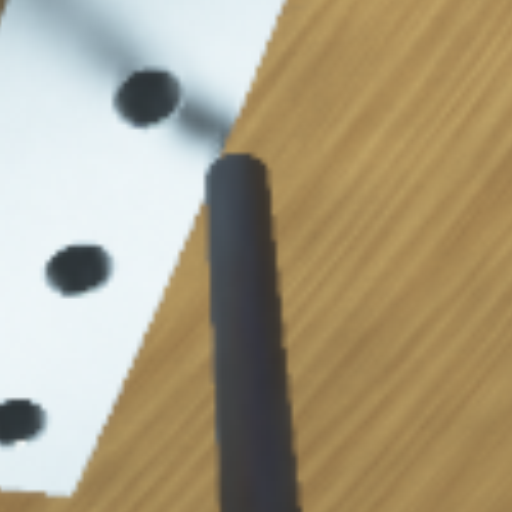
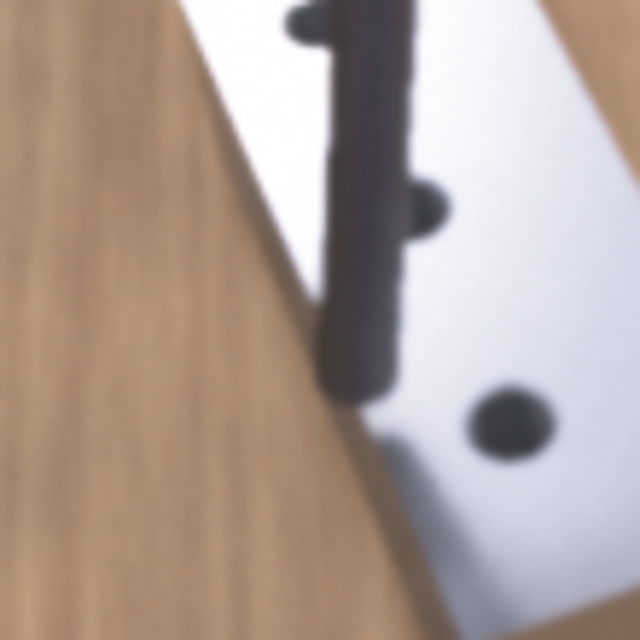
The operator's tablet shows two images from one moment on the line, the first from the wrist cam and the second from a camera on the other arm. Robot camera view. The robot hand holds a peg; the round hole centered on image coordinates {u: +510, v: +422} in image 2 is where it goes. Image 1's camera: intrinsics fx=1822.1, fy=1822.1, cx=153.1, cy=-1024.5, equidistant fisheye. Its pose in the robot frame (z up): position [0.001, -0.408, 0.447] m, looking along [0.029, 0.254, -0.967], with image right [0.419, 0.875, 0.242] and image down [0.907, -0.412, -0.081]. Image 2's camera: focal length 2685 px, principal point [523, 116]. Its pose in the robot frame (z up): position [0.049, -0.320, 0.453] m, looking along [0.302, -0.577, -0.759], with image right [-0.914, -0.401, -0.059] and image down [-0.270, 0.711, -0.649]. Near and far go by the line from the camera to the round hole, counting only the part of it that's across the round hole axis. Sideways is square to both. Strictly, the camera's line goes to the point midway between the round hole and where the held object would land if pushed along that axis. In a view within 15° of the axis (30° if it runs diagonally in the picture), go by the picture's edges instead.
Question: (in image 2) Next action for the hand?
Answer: Swing the peg's tail end 9° to the left and 12° toward the viewer, pivoting on its tip. Shift the peg 10.4 mm to the right and 2.4 mm toward the viewer. Then guide it straight in.
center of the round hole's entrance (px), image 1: [149, 98]
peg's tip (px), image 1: [236, 174]
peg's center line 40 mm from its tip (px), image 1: [256, 459]
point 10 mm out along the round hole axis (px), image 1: [176, 149]
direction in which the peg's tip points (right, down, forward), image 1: [0.00, 0.00, 1.00]
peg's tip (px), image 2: [356, 381]
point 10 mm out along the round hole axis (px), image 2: [501, 340]
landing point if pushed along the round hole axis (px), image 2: [363, 416]
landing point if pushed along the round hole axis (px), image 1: [224, 152]

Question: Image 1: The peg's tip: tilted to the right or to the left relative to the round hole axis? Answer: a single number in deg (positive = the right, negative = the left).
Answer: 15

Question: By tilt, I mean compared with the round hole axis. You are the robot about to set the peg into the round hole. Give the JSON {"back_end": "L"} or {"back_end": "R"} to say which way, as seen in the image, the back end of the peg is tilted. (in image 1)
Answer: {"back_end": "L"}
